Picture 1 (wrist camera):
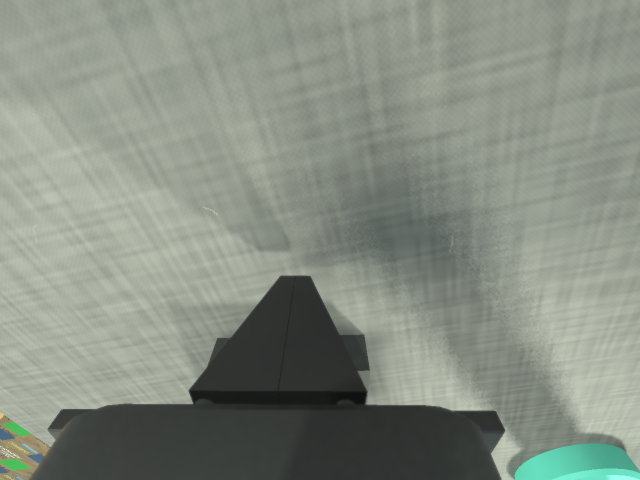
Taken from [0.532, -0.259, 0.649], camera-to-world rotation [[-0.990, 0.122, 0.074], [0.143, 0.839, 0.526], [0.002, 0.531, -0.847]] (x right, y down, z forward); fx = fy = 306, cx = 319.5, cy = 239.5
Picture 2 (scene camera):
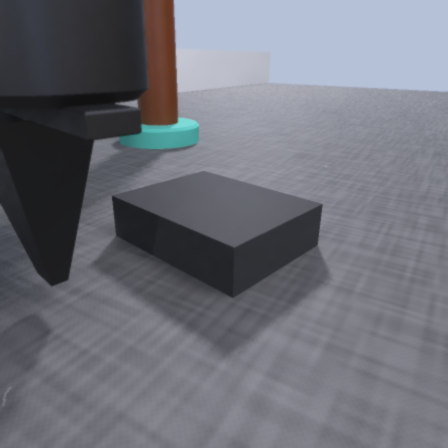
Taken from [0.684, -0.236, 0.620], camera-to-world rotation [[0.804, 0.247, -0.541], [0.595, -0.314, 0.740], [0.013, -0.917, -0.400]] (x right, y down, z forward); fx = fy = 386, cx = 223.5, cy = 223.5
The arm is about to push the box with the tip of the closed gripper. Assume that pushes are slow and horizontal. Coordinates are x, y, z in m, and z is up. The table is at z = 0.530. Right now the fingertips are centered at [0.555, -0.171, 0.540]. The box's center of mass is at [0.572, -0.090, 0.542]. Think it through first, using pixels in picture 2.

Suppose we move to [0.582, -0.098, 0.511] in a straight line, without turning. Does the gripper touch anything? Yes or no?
Path of the gripper's tip: [52, 278] to [220, 284]
Height above the table: 0.010 m to -0.019 m
After 0.028 m, a finger hits the table at [120, 274].
Answer: Yes
